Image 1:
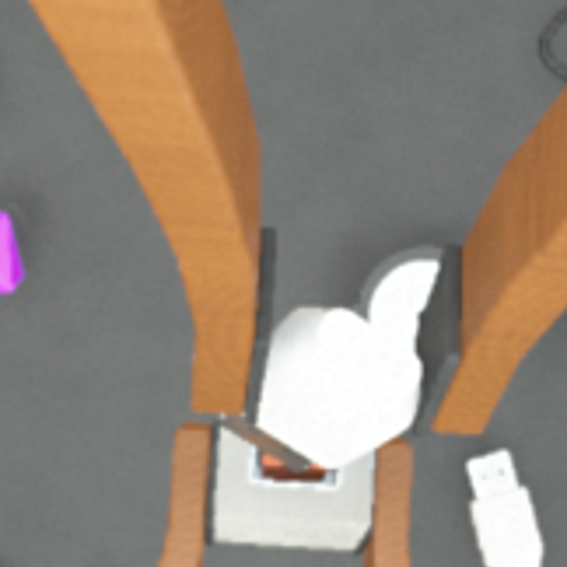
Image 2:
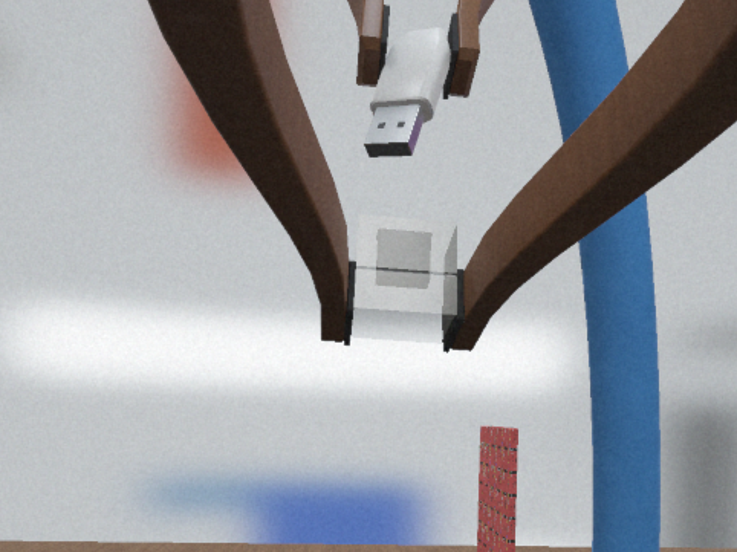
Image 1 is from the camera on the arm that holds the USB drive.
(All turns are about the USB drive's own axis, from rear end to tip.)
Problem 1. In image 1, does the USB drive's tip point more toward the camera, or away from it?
Away
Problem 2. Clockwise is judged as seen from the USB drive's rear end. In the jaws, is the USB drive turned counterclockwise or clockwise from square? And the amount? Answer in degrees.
Clockwise, 24°
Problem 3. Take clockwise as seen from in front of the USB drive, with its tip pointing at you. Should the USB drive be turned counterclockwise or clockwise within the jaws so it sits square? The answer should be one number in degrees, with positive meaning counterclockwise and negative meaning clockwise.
-24
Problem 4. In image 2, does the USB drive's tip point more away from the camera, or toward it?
Toward
